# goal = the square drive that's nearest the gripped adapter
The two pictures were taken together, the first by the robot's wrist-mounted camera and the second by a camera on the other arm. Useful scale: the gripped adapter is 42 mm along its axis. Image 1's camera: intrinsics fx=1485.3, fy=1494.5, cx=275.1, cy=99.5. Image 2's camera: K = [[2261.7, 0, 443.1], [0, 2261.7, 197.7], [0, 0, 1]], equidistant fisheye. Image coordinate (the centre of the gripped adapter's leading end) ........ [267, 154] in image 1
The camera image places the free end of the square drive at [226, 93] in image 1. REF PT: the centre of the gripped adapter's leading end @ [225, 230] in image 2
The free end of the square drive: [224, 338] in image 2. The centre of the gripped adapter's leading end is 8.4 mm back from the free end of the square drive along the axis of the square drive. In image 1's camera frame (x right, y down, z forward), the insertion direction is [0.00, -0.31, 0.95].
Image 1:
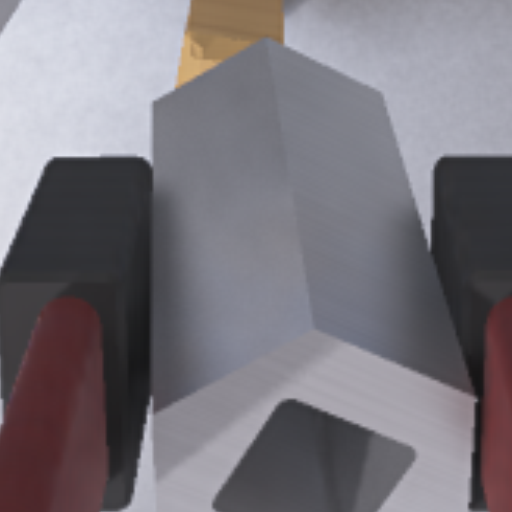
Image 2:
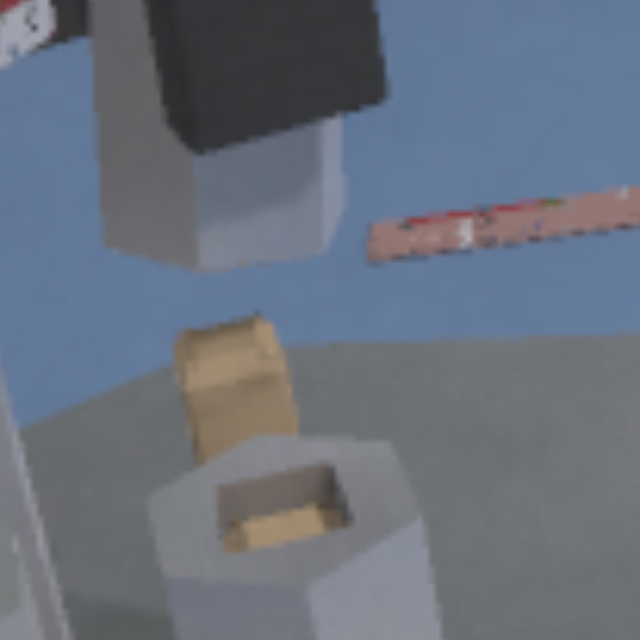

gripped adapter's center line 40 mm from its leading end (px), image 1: [311, 462]
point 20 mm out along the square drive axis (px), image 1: [219, 171]
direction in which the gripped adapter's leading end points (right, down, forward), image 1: [-0.07, -0.45, 0.89]
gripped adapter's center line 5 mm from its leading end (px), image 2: [223, 177]
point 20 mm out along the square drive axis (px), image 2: [185, 135]
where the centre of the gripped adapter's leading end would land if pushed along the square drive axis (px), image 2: [241, 312]
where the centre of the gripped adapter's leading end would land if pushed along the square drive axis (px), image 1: [267, 123]
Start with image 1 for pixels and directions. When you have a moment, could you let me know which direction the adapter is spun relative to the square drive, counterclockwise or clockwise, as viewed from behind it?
Clockwise
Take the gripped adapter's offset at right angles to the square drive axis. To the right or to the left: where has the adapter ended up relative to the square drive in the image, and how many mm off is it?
To the right, 4 mm
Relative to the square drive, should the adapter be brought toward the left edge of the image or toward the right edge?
It should be brought toward the left edge.
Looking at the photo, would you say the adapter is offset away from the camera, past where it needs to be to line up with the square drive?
Yes
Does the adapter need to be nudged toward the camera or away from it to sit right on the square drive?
Toward it
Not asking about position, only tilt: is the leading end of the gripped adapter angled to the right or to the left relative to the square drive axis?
left
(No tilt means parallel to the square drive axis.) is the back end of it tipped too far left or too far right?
right
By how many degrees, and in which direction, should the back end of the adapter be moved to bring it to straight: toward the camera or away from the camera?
9°, toward the camera
